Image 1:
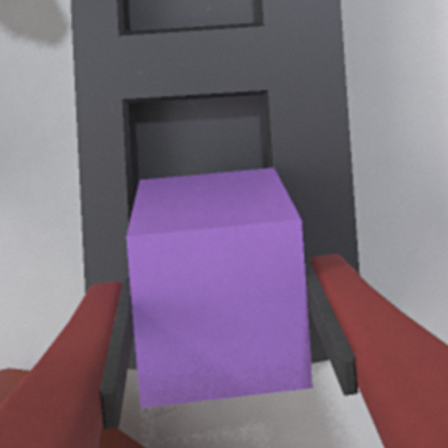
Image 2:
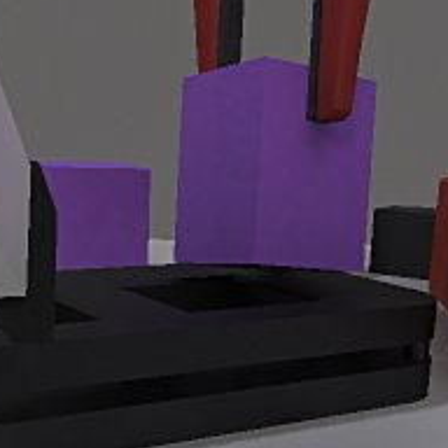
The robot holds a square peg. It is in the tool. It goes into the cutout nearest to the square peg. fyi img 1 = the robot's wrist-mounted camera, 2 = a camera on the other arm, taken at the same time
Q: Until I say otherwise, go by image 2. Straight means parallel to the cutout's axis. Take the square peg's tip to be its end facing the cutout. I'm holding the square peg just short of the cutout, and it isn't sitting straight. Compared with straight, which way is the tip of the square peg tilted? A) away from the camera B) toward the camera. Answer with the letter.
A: B

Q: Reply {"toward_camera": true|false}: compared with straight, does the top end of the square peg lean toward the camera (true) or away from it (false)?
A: {"toward_camera": false}

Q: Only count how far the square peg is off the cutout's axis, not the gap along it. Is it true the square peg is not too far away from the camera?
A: No

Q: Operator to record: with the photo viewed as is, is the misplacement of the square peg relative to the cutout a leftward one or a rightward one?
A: Rightward
